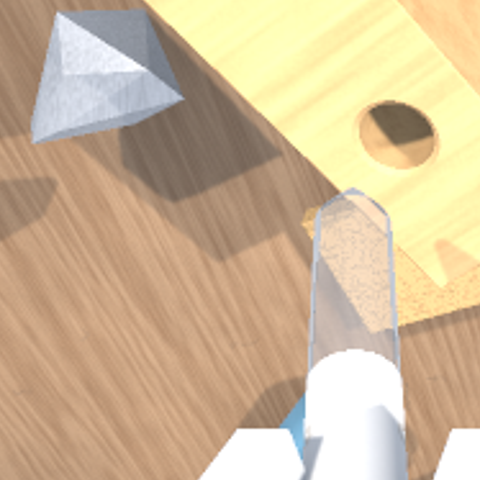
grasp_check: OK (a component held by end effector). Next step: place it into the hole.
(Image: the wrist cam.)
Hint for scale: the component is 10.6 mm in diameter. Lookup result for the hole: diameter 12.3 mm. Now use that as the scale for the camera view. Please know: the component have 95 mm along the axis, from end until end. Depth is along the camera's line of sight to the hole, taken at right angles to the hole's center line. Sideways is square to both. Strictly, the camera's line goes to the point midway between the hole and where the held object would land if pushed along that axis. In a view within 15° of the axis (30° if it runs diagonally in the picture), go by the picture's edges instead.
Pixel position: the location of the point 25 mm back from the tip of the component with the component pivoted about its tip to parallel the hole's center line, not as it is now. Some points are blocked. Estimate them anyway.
(318, 286)
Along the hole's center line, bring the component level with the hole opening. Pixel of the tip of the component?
(375, 138)
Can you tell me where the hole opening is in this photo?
(396, 139)
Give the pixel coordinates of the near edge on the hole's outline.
(407, 109)
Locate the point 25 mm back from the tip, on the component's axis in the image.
(354, 284)
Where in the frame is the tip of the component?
(353, 195)
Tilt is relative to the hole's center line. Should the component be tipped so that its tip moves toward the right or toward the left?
Its tip should move toward the right.
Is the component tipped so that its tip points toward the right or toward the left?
Its tip points toward the left.
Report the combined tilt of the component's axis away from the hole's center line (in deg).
11
